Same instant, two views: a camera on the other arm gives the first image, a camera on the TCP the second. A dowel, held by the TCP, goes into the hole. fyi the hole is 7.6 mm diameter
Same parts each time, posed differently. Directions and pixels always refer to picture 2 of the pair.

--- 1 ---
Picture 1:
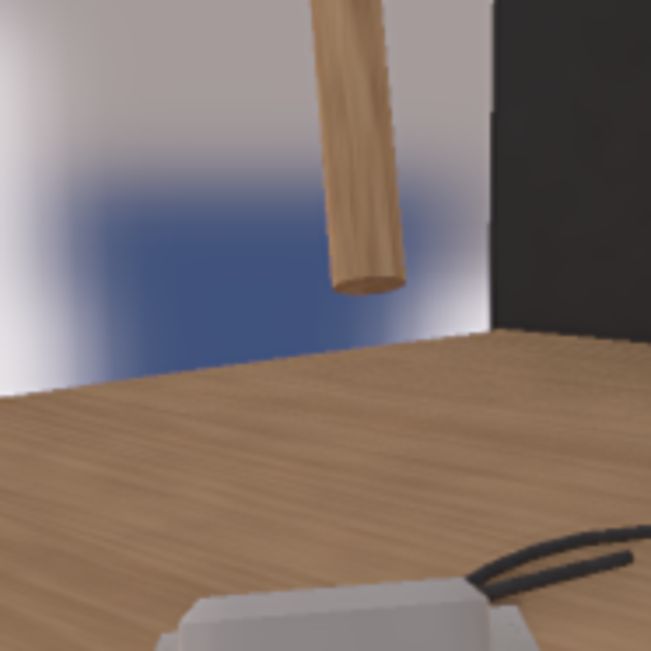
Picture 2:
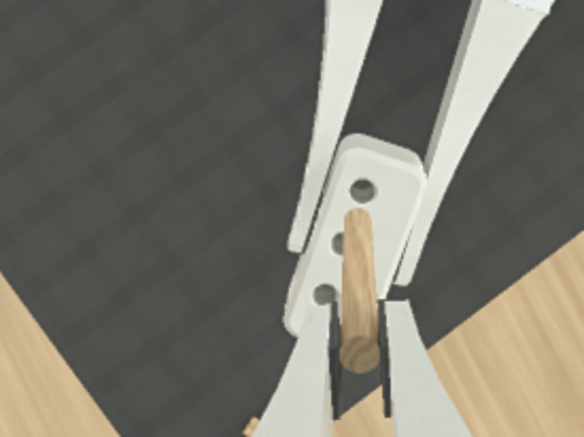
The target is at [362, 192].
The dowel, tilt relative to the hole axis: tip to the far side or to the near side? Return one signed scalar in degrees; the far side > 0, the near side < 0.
0.0
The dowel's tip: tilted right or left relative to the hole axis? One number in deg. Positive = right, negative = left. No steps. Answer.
0.0
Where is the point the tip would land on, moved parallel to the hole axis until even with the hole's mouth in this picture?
[357, 190]
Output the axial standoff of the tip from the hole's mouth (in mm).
29.0 mm

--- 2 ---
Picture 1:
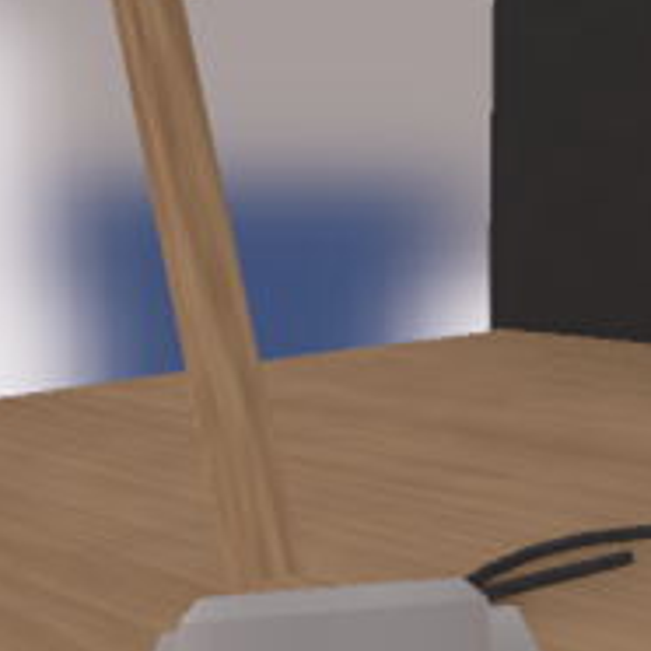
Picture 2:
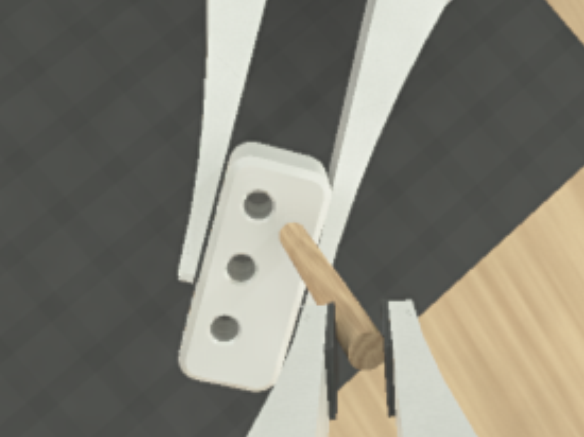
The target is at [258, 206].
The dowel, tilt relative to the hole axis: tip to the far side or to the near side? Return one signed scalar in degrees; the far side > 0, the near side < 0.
0.7
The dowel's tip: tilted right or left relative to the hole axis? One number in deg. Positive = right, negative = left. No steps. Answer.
-8.2
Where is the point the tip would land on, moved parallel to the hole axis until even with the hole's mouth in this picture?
[292, 233]
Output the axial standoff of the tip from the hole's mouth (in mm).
1.7 mm

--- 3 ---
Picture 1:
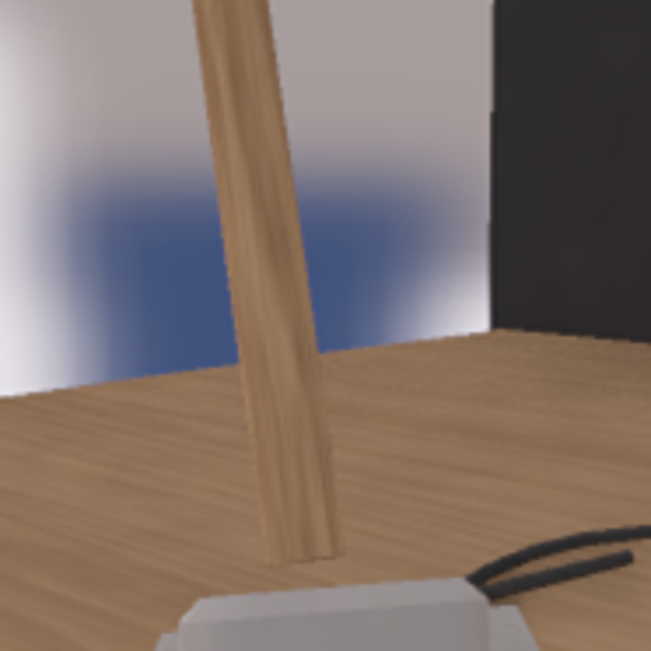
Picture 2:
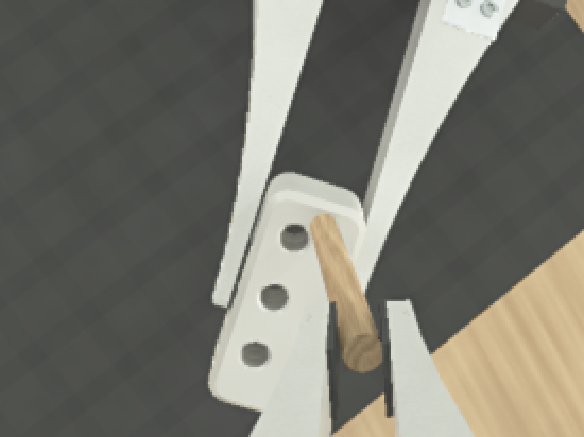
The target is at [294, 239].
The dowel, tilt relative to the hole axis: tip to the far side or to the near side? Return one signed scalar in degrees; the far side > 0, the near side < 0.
-0.1
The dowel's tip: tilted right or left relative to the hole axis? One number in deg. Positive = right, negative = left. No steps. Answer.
-3.8
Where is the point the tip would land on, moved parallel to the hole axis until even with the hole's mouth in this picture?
[323, 224]
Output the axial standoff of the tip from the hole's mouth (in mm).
2.6 mm

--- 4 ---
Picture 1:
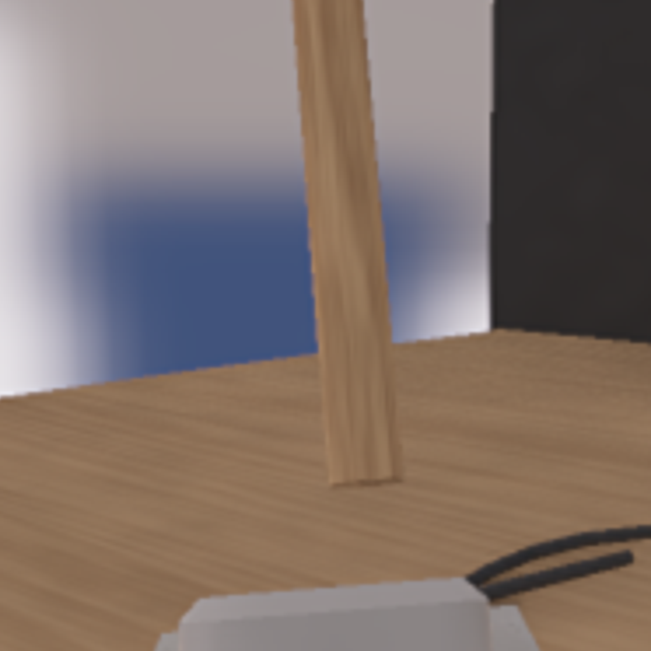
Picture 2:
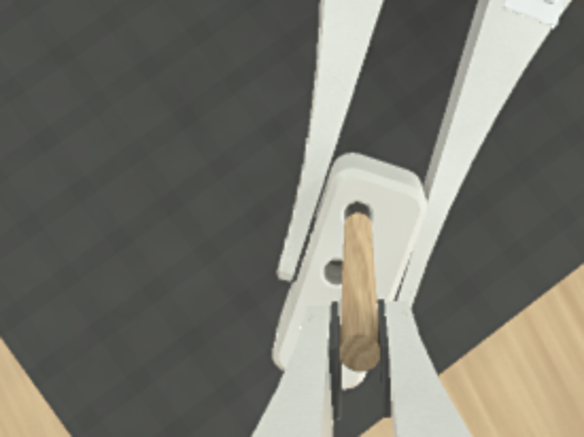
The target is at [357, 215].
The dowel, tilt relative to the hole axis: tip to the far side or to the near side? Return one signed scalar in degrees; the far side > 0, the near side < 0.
-0.1
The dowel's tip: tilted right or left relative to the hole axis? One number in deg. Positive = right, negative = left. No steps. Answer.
-0.1
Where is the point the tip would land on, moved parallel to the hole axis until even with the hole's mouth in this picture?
[357, 216]
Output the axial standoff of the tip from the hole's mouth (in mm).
9.8 mm

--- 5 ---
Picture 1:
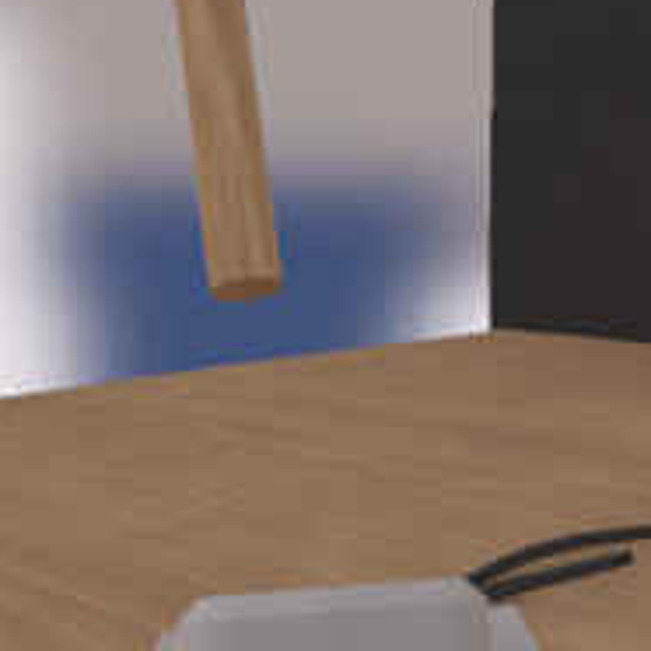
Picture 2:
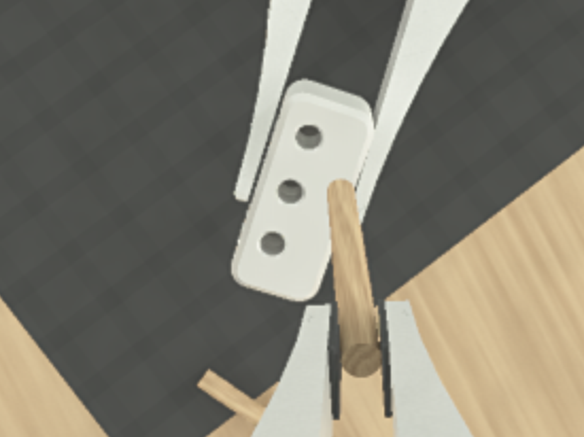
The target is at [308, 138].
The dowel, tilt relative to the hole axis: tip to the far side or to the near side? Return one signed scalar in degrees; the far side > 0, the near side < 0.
-4.8
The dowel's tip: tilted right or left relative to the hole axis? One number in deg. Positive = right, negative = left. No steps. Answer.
-2.2
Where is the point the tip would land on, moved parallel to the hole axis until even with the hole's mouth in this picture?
[339, 158]
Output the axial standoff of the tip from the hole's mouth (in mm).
30.3 mm
